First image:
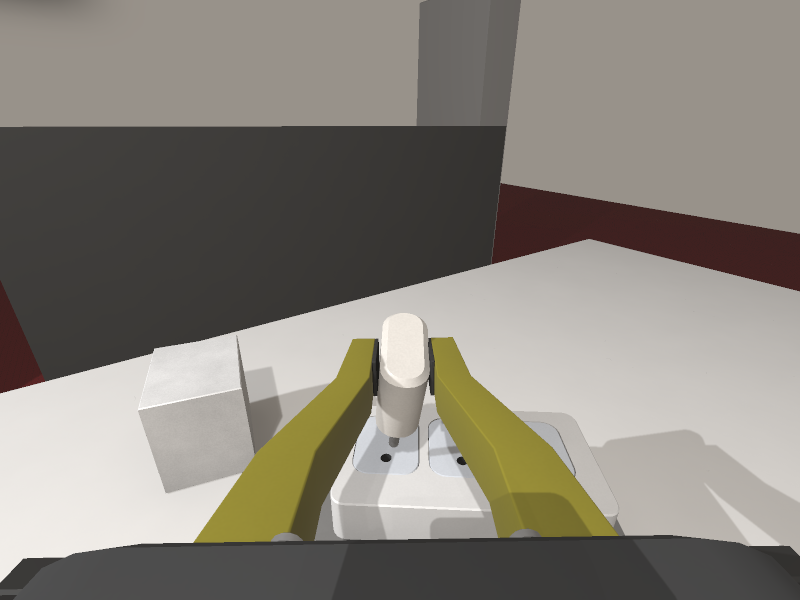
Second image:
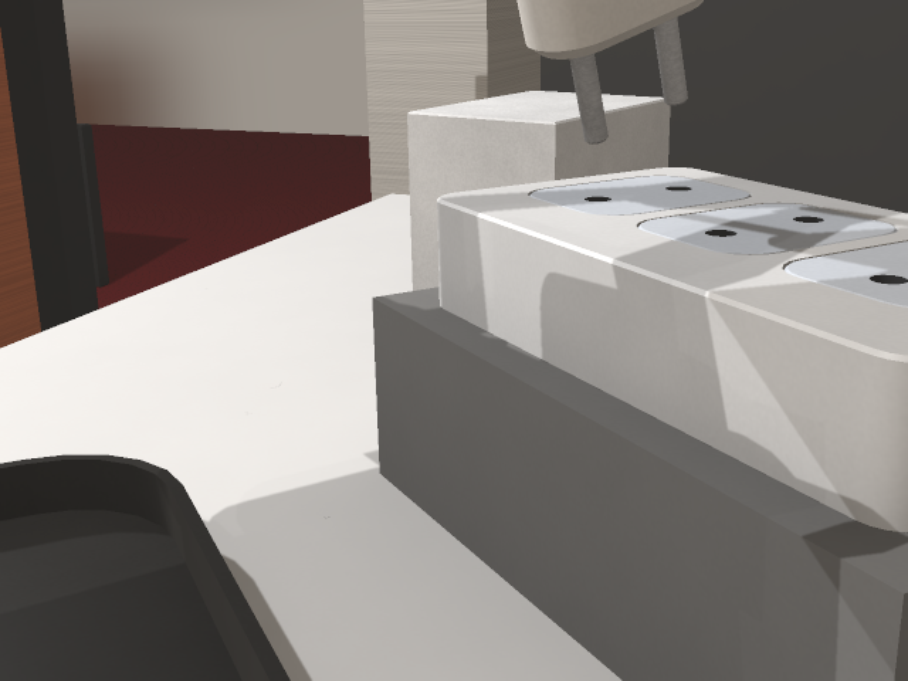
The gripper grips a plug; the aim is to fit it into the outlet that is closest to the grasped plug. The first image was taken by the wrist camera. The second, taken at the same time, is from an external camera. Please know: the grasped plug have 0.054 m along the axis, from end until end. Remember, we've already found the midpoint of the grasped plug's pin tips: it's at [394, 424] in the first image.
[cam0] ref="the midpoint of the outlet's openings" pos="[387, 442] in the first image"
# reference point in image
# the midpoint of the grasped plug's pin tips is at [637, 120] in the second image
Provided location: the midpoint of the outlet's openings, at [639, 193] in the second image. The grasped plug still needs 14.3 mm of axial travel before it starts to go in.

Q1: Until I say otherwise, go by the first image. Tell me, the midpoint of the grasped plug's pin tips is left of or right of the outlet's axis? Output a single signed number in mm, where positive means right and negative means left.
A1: 3

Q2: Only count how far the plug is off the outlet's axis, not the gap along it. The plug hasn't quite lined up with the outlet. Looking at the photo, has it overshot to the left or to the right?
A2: It has overshot to the right.

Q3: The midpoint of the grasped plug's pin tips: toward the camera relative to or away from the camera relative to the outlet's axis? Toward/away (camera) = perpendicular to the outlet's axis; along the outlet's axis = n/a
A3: Toward

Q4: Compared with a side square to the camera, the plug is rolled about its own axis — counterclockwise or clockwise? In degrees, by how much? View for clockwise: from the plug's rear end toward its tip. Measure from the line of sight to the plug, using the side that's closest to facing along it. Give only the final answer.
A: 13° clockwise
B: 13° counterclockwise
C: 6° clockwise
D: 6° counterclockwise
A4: D

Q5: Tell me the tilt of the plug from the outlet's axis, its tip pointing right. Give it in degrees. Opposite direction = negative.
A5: -4

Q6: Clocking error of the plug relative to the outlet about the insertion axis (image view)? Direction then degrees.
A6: CCW 3 deg

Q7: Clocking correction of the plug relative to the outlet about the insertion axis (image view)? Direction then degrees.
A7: CW 3 deg

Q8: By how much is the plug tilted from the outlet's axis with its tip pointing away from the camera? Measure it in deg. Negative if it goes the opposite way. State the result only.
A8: 17

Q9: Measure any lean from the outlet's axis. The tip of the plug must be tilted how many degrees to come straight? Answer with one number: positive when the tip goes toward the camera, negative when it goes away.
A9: +17°
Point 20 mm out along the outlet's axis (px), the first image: [387, 409]
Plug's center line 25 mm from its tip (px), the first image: [398, 391]
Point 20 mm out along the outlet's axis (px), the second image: [642, 87]
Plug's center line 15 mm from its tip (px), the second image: [624, 42]
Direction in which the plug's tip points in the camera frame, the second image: [0.23, 0.84, 0.50]
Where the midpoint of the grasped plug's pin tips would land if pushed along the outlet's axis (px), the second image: [635, 198]
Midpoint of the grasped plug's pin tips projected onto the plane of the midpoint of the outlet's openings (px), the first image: [394, 448]
